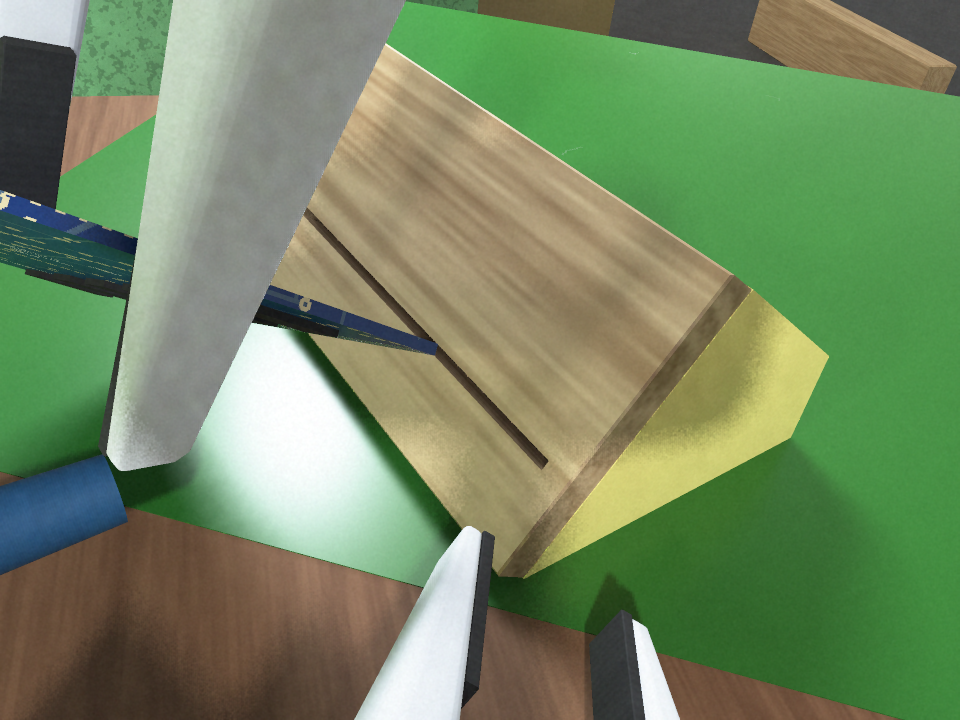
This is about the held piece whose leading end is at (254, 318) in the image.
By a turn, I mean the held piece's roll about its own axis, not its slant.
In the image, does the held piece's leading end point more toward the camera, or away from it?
Away
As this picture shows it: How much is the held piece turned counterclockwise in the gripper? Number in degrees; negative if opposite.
+28
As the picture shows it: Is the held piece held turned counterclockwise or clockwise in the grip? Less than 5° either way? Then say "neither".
Counterclockwise
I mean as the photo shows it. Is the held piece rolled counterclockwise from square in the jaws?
Yes
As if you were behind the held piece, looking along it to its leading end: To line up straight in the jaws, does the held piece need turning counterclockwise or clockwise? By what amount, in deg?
28° clockwise
